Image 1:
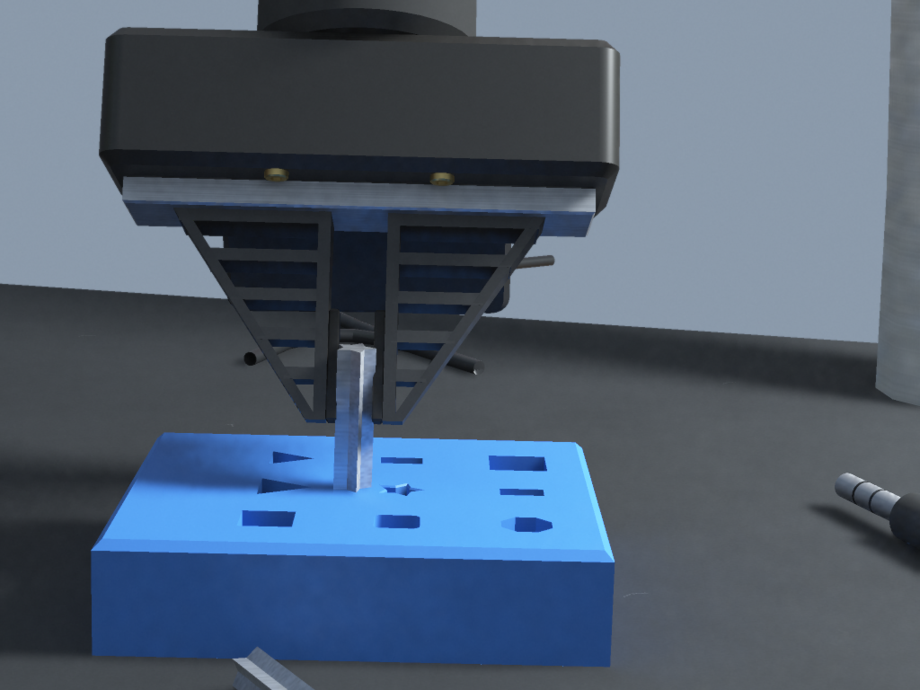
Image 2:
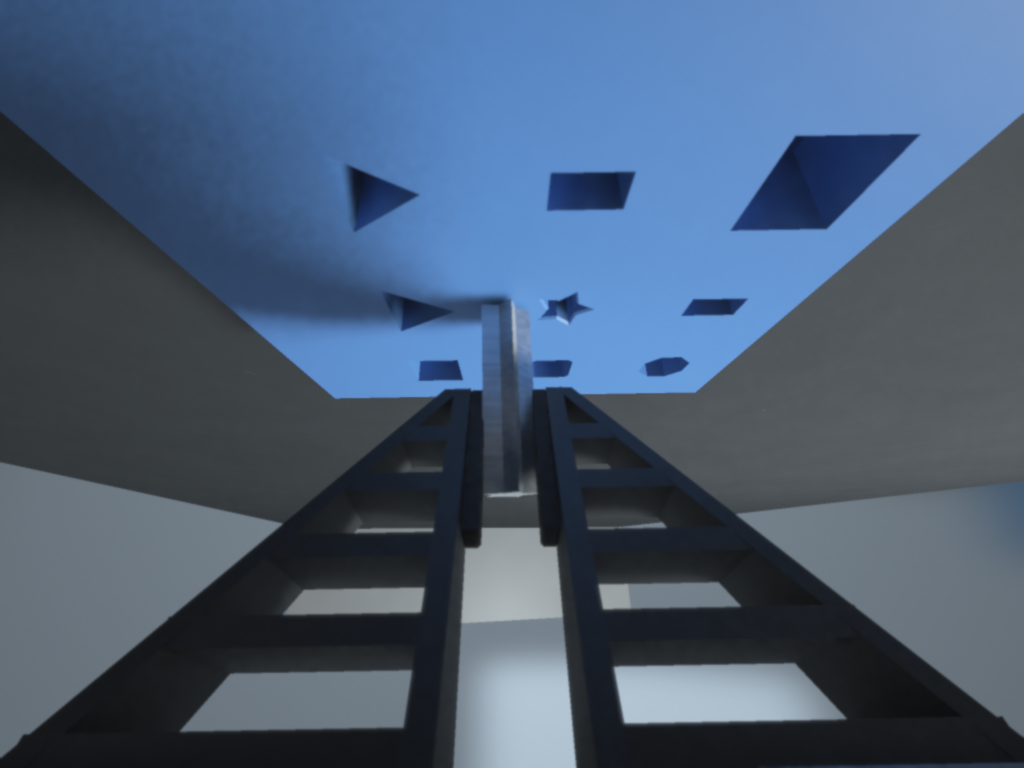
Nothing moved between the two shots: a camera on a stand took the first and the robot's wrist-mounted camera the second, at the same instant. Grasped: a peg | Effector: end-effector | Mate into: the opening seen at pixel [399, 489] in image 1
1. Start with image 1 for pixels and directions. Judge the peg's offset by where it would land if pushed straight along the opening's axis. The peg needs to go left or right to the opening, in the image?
Right
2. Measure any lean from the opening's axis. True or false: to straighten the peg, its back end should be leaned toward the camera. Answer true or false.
false
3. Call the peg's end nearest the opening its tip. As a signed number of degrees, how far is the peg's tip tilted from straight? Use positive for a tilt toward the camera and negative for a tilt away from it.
-3°
